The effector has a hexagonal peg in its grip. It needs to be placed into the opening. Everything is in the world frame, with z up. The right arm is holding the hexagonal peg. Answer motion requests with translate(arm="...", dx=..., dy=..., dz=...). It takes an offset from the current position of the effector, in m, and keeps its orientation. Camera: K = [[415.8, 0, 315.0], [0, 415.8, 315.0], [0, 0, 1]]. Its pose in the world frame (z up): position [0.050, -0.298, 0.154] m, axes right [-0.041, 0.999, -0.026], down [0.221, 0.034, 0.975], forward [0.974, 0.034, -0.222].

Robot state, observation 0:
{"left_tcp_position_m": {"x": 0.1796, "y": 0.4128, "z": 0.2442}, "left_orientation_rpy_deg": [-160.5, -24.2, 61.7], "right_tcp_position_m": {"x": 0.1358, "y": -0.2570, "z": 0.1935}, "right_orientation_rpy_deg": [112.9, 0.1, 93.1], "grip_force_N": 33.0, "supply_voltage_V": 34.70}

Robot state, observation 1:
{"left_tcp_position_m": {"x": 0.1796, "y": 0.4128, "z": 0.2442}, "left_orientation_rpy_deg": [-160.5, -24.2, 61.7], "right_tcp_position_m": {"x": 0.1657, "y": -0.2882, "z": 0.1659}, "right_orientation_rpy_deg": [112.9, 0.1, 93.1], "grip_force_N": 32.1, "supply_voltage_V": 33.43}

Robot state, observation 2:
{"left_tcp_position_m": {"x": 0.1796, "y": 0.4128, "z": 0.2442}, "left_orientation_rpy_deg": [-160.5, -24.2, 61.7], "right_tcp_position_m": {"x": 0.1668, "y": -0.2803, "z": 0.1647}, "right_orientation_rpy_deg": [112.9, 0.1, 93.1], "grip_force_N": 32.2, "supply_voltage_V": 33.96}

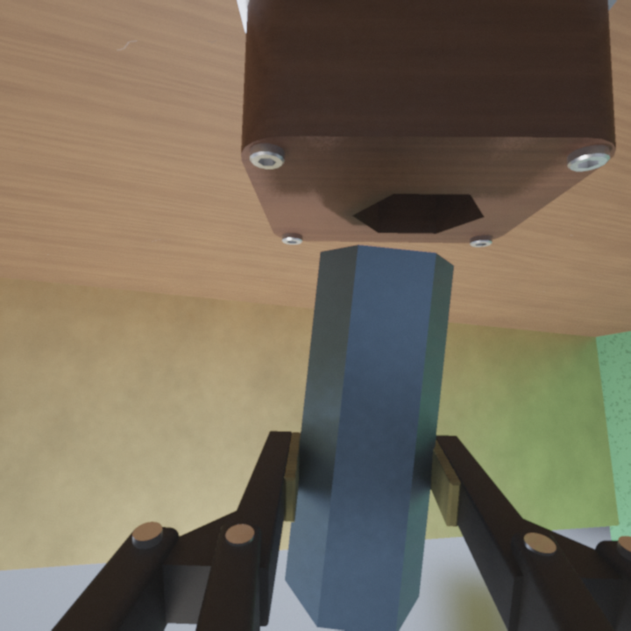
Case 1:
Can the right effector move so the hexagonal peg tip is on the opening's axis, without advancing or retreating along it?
translate(arm="right", dx=0.0024, dy=0.0086, dz=-0.0004)
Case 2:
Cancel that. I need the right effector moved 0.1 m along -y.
translate(arm="right", dx=0.0000, dy=-0.1000, dz=0.0000)
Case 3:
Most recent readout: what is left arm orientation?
[-160.5, -24.2, 61.7]
